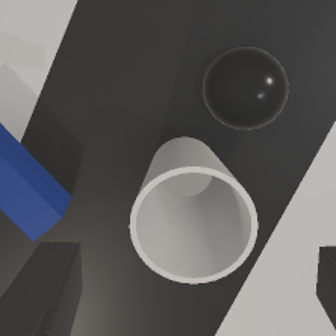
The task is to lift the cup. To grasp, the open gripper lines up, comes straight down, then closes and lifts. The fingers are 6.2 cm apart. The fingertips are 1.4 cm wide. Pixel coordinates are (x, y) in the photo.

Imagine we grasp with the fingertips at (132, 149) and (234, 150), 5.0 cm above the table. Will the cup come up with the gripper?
No.
